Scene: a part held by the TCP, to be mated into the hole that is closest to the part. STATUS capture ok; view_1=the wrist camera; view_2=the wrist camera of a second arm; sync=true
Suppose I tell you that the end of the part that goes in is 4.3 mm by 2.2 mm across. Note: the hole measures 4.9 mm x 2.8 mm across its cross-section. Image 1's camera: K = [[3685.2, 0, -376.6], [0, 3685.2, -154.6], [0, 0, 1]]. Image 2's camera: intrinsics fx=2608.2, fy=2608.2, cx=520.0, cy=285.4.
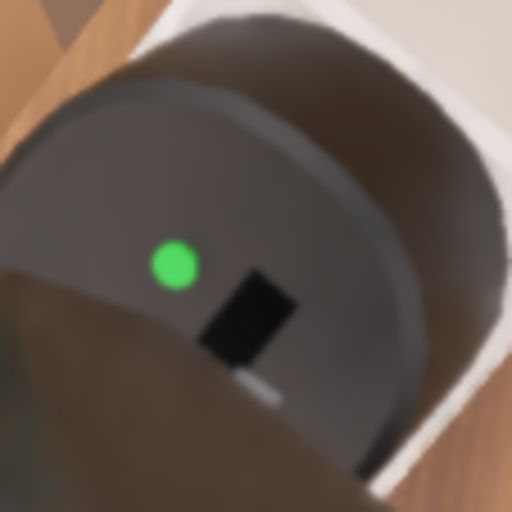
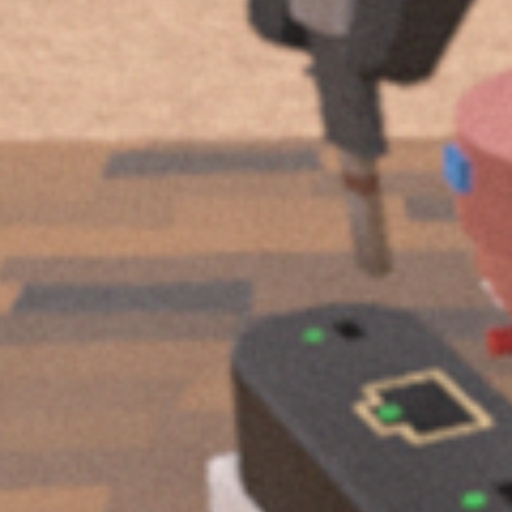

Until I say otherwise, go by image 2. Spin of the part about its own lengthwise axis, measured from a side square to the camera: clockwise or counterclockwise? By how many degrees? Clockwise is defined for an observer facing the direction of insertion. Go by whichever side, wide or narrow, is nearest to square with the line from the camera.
Unclear from this view: probably between 3° counterclockwise and 53° counterclockwise. I'd look again from closer, or from another side.

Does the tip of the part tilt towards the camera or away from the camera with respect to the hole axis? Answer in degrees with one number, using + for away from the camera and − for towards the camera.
1

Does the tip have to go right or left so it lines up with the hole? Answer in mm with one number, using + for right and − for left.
-3.0

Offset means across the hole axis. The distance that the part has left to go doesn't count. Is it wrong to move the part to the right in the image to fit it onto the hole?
Yes

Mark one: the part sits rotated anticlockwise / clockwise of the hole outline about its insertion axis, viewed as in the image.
anticlockwise

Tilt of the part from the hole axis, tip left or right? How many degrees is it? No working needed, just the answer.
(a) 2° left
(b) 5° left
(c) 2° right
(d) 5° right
d

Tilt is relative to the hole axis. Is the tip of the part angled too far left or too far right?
Too far right
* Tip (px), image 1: (241, 419)
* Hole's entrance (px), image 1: (246, 323)
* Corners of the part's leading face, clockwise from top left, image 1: (243, 367), (283, 395), (239, 471), (200, 443)
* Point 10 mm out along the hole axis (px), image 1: (176, 384)
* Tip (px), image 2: (374, 270)
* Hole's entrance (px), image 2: (349, 330)
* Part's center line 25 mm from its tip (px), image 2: (342, 54)
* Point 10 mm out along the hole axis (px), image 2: (345, 245)
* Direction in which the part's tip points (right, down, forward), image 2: [0.11, 0.89, 0.43]
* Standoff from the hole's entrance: 6.8 mm
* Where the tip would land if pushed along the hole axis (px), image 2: (377, 327)
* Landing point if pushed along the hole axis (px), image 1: (287, 376)
